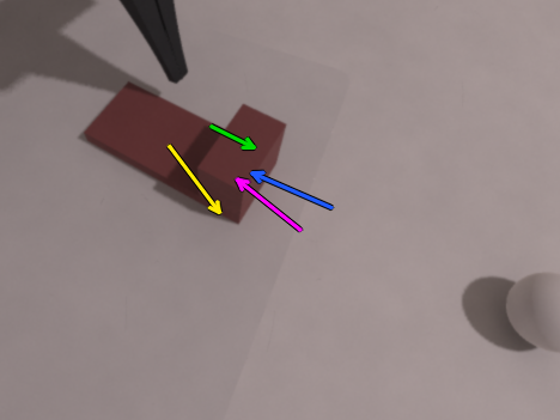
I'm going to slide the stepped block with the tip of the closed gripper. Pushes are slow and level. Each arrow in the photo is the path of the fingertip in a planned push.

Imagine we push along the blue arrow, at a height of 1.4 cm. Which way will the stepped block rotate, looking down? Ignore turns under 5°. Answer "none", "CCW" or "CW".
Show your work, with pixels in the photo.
The push goes from (331, 207) to (252, 173).
In the photo, it goes mostly left.
The center of mass is at (205, 153).
The push's line passes through the center of mass.
Pushing left, through the center of mass, slides it with almost no turn.
Answer: none
